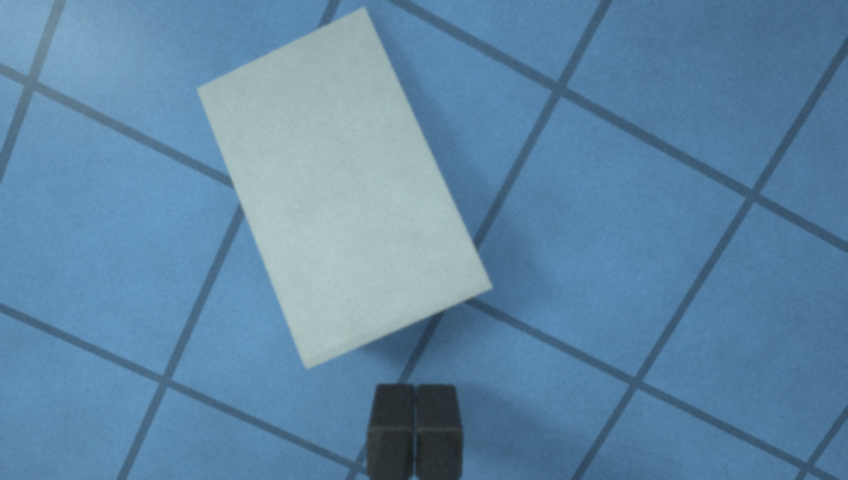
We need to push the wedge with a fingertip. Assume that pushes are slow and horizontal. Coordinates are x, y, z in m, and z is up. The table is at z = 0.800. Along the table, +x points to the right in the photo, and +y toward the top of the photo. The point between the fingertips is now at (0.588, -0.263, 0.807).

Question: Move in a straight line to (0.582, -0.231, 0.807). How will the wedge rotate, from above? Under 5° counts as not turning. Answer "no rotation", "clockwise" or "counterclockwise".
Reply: no rotation

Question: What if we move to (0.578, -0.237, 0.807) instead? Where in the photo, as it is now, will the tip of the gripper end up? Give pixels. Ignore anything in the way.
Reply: (374, 305)

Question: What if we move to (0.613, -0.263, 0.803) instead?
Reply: (514, 396)
